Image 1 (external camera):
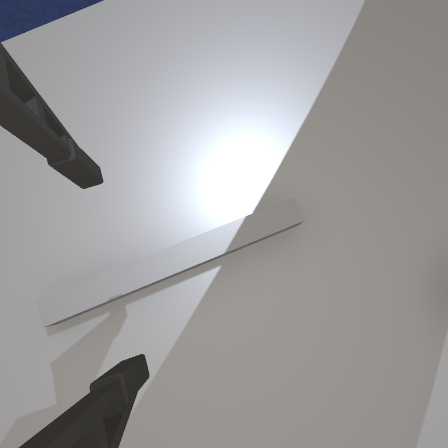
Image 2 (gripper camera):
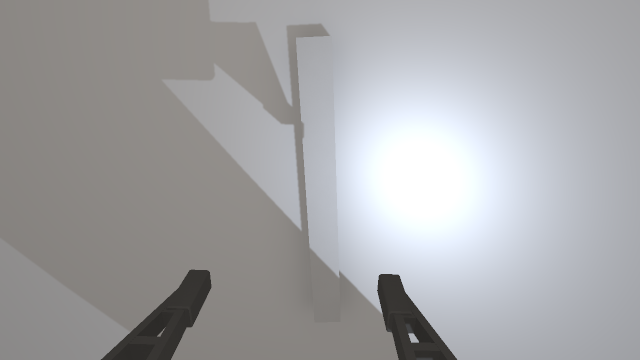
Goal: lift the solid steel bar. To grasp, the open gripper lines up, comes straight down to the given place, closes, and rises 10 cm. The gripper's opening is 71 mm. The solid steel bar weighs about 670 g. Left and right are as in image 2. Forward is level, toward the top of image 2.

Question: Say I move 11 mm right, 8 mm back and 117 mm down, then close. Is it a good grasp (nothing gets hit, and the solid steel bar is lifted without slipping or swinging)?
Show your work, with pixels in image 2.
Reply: Open fingertips: [274, 192] and [367, 194]
Their height above the table: 6 mm
Way in: clear.
The fingers overlap it by 11 mm from their tips.
Width at the pads: 22 mm
Once gripped, the pads press on it head-on.
Weight: about 670 g
Center of mass: [321, 197], 3 mm horizontally from the middle of where it's gripped
The pads can hold that.
Answer: Yes.
